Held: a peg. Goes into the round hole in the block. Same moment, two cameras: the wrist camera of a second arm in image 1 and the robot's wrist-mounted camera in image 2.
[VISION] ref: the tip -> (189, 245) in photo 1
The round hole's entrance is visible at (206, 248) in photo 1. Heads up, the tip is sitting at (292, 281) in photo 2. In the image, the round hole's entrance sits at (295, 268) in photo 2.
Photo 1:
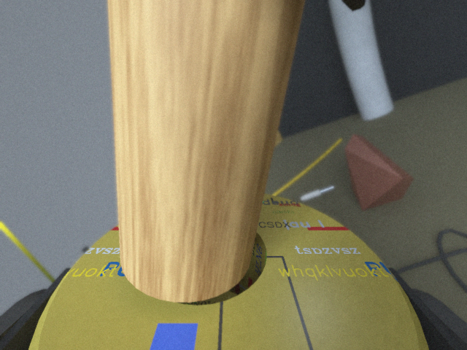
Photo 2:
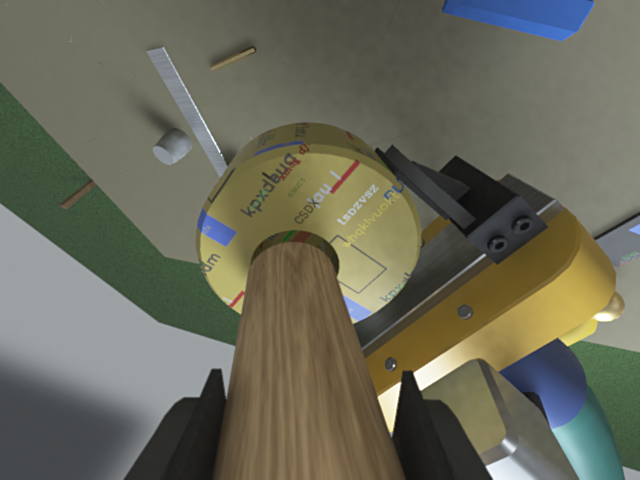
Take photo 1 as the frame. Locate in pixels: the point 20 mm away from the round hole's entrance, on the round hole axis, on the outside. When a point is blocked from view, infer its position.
(202, 167)
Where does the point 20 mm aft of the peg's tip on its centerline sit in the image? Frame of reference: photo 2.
(295, 326)
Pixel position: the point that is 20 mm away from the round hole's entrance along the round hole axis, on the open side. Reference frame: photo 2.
(294, 317)
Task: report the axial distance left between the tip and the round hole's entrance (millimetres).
2.0
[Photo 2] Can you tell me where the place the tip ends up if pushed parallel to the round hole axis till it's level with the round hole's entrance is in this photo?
(292, 277)
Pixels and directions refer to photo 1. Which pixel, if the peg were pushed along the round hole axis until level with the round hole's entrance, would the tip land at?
(190, 252)
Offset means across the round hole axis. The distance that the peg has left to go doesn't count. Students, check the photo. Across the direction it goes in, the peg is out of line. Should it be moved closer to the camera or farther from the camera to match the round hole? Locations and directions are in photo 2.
Closer
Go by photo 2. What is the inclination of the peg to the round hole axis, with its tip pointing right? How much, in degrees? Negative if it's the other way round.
-4
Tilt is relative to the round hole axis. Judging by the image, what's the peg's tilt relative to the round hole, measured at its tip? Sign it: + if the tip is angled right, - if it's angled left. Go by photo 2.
-4°
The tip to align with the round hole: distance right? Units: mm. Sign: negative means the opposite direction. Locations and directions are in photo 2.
0.9
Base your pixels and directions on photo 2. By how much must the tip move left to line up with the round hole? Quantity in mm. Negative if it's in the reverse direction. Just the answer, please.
-0.9
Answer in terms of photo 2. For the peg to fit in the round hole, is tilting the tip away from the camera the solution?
No
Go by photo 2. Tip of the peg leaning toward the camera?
No
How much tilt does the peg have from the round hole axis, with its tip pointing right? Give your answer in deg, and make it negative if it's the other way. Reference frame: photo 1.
-8
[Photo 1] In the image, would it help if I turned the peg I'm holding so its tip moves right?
Yes
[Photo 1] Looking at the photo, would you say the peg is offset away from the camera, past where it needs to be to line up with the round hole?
No
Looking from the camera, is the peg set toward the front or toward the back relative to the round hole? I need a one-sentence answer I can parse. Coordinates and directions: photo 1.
It is set toward the front.
